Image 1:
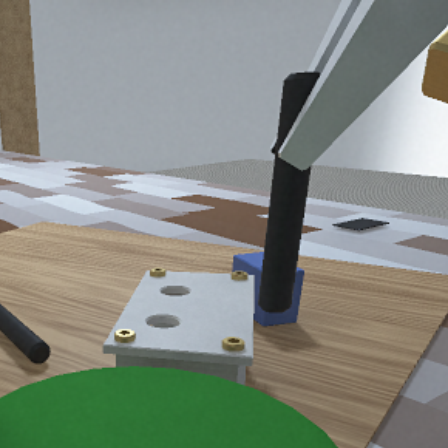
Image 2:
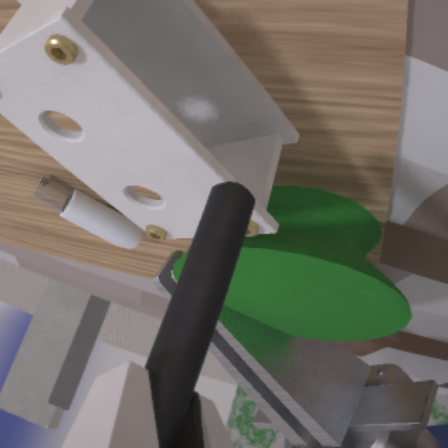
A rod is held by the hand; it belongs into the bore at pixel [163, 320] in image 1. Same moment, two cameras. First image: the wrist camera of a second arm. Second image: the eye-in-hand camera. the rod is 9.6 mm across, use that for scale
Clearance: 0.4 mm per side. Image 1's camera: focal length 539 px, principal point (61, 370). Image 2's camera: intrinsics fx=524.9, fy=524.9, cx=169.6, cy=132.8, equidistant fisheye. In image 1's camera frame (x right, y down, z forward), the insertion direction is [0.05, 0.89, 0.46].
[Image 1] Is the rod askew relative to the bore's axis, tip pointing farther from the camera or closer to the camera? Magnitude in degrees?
2 degrees closer
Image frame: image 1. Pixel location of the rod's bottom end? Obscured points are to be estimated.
(273, 309)
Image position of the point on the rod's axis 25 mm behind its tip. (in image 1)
(284, 226)
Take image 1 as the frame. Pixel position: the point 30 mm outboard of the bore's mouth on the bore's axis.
(166, 226)
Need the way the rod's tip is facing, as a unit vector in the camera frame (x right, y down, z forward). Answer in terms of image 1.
[0.04, 0.91, 0.42]
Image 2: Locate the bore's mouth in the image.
(144, 198)
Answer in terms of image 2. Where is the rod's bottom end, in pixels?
(234, 191)
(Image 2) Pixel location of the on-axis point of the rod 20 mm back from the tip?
(205, 277)
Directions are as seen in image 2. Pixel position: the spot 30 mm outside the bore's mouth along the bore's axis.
(101, 304)
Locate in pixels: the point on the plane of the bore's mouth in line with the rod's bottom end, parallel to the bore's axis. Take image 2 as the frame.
(240, 173)
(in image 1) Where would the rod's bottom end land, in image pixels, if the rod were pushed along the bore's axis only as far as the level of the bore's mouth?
(272, 322)
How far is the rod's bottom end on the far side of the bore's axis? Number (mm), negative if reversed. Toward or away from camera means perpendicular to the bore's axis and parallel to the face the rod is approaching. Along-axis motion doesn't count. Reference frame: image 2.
-27.1
